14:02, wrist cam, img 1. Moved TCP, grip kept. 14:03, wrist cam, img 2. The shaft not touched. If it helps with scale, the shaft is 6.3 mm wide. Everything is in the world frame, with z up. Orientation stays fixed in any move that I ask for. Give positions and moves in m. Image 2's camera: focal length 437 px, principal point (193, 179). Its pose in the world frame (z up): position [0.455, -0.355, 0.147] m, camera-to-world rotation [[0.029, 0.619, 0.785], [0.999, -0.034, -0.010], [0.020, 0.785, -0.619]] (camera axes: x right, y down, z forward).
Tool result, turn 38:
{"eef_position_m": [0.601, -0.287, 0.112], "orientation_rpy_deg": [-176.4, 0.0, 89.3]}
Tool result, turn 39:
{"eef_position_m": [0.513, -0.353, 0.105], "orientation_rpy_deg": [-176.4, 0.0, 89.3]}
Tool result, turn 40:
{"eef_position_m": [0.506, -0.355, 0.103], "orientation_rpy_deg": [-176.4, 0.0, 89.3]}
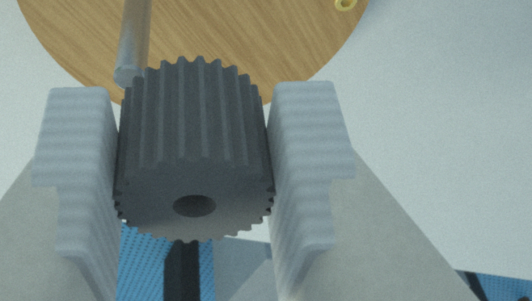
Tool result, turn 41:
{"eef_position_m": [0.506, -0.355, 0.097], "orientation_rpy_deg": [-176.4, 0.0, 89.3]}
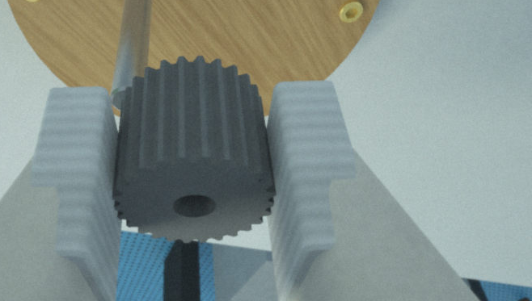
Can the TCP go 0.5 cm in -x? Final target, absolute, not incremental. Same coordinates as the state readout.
[0.501, -0.355, 0.097]
